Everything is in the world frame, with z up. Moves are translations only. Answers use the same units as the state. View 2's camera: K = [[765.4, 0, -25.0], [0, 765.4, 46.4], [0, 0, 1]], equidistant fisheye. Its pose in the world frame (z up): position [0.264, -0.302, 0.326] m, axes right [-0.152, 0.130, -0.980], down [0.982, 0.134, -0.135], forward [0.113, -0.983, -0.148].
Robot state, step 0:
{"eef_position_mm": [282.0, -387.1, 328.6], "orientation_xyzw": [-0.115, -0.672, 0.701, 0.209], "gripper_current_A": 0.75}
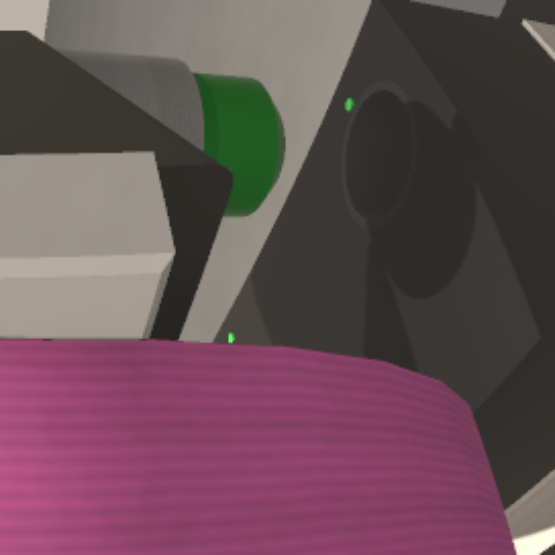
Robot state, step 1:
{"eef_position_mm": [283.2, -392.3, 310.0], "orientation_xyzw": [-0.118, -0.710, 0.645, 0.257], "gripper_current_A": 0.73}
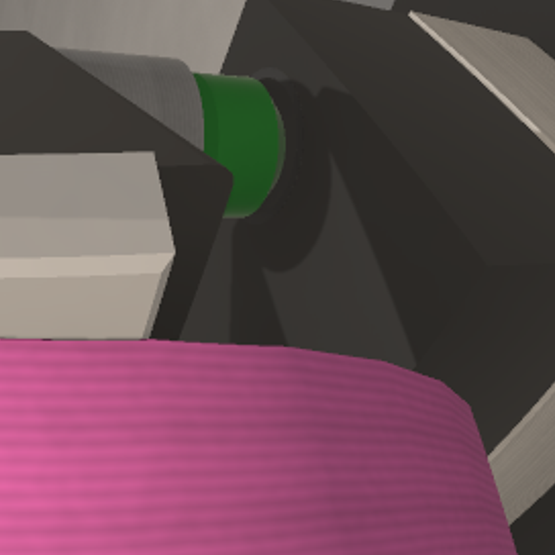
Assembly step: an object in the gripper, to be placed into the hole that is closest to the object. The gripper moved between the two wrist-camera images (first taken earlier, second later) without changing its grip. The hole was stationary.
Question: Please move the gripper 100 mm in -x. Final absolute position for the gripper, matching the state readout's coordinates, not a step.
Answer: [183.2, -392.3, 310.0]
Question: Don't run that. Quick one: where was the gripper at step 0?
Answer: [282.0, -387.1, 328.6]
